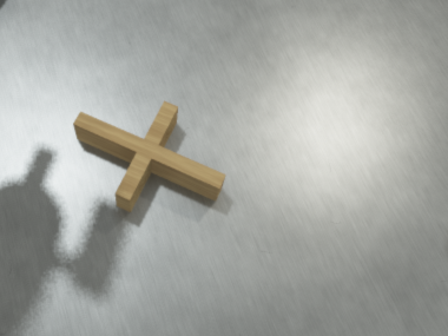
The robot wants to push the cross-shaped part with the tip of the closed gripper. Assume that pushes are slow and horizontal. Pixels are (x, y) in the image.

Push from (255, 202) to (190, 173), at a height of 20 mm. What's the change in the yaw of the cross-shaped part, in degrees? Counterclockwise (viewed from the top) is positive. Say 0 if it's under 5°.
0
